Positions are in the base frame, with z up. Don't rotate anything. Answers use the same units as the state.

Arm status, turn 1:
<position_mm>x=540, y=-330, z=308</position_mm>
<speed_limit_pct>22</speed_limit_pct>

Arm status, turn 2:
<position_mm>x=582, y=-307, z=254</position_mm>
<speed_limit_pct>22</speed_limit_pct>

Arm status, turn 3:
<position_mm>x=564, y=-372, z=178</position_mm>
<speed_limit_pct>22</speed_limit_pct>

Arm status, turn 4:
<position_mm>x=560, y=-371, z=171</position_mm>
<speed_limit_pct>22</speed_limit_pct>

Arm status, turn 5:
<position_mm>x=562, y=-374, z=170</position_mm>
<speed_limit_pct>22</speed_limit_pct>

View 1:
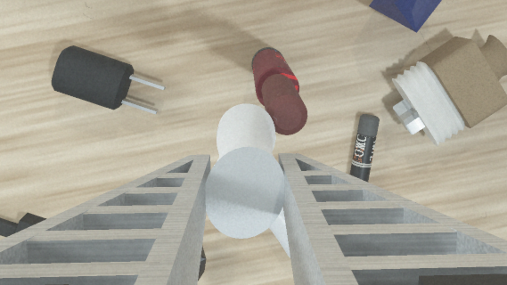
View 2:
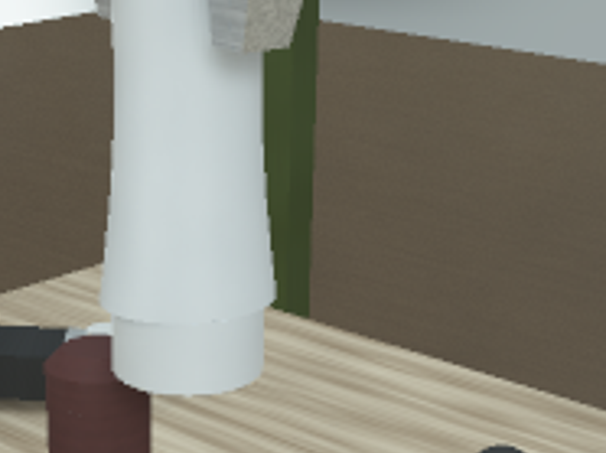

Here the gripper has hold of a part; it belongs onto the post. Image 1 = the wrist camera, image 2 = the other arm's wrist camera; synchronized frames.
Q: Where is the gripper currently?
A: x=562, y=-374, z=170
